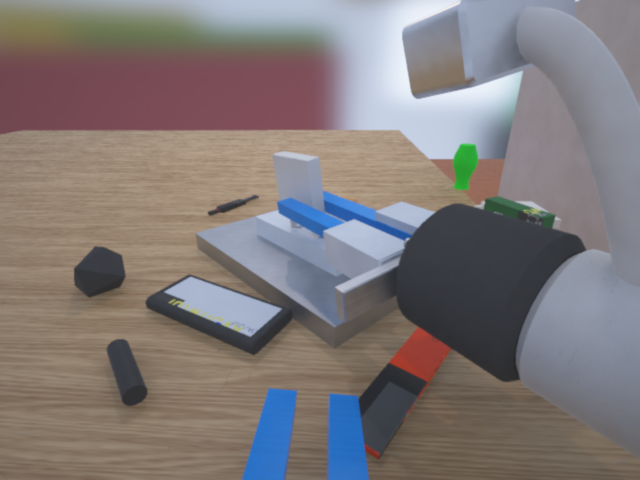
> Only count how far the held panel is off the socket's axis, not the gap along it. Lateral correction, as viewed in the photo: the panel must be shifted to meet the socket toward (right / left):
Right
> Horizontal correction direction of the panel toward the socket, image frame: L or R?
R
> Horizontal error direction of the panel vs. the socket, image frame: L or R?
L
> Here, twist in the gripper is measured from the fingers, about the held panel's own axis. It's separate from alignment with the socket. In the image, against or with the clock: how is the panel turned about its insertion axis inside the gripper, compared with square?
against the clock
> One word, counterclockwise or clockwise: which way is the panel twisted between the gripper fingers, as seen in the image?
counterclockwise
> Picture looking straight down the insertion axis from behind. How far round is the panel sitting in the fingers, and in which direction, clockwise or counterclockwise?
7° counterclockwise
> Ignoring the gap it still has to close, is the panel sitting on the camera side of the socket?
Yes
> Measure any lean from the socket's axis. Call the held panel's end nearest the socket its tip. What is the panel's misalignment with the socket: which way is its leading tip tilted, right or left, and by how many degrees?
Right, 6 degrees
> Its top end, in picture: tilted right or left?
left
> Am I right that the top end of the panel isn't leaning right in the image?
Yes
